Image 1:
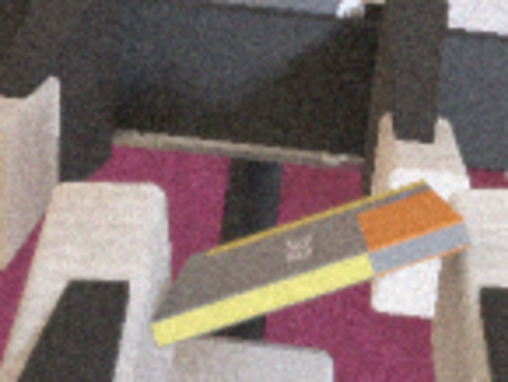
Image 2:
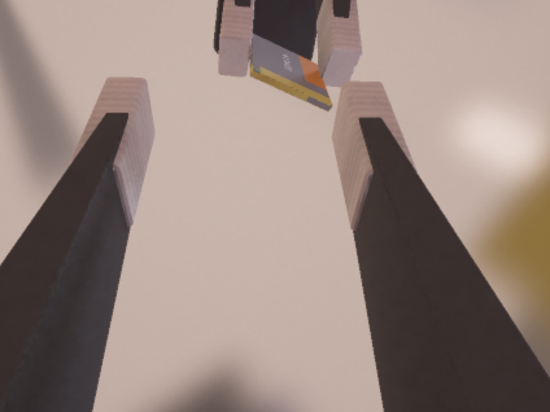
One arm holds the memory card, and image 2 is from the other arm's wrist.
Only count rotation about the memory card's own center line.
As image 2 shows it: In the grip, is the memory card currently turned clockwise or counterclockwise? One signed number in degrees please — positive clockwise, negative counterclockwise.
+20
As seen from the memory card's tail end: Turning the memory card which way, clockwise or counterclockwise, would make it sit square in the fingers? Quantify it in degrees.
Clockwise, 20°
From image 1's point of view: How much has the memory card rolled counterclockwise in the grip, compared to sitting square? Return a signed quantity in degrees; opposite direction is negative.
+20
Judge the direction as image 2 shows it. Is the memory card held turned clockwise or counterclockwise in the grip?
Clockwise
